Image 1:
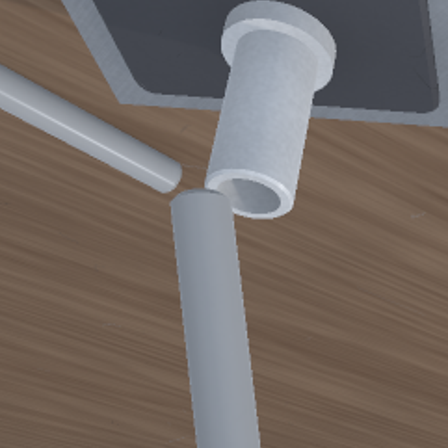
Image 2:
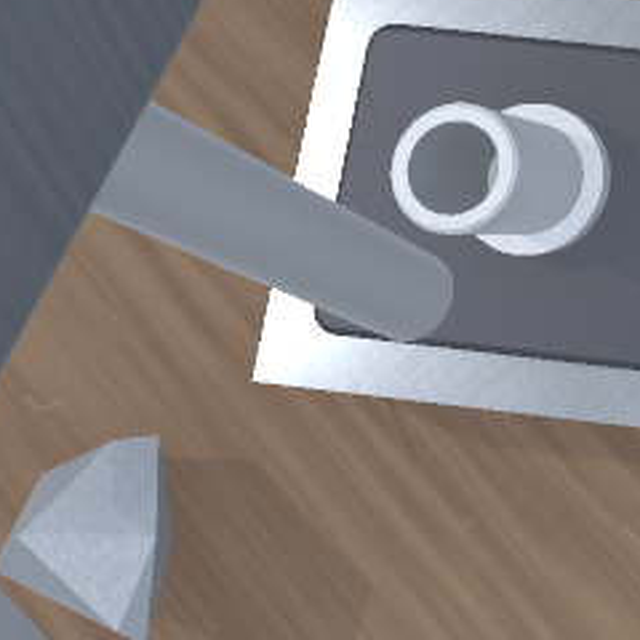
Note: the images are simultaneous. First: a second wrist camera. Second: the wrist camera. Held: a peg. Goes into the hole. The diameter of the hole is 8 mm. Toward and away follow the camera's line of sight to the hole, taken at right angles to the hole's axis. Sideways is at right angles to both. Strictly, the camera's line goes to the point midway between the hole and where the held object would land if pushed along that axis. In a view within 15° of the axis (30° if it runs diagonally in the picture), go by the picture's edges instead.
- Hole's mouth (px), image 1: (249, 196)
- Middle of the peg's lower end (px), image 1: (200, 196)
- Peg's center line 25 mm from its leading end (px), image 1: (223, 400)
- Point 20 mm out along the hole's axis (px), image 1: (221, 330)
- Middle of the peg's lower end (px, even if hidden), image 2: (419, 300)
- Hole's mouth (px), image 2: (453, 167)
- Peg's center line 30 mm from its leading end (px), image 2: (181, 184)
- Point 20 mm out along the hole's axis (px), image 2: (362, 155)
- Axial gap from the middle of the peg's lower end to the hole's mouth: 7.5 mm
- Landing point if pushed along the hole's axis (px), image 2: (450, 296)
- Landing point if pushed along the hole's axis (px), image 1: (212, 146)

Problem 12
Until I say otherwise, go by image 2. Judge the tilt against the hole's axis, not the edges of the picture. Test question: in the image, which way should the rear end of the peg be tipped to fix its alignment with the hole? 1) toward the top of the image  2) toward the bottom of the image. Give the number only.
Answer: 2

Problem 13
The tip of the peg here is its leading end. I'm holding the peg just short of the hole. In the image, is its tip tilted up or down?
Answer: Down

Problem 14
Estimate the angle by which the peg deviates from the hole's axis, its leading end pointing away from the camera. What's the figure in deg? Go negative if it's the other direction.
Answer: -11

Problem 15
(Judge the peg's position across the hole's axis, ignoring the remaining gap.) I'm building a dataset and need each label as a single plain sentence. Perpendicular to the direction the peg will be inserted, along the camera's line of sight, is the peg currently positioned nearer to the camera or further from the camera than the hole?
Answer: It is positioned nearer to the camera.

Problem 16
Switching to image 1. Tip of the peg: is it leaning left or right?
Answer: Left.
